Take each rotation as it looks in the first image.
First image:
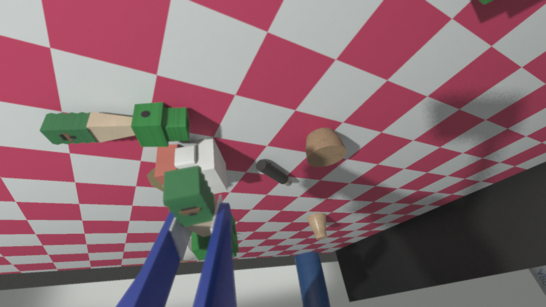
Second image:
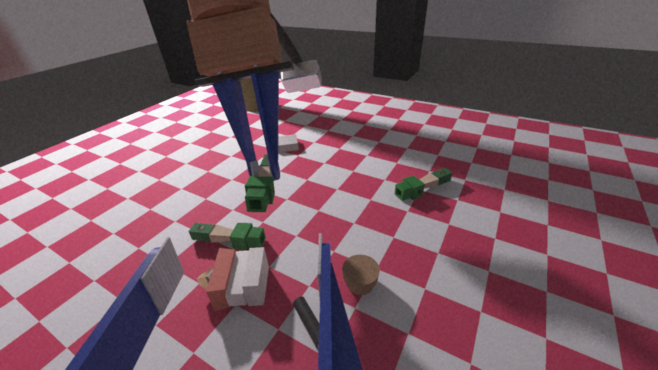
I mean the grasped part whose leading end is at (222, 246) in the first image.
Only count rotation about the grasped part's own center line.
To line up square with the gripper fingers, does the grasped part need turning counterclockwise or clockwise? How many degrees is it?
Clockwise, 11°

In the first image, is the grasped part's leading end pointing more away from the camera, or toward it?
Away
